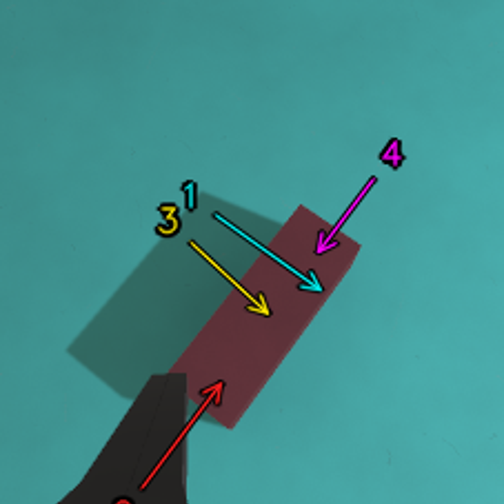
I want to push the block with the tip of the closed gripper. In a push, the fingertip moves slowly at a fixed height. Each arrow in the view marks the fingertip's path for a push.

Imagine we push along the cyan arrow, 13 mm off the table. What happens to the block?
It slides, and turns clockwise by about 50° (seen from above).

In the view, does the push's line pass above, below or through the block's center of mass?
Above it

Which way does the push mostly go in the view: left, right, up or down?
right

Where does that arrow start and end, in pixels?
From [215, 215] to [320, 289]
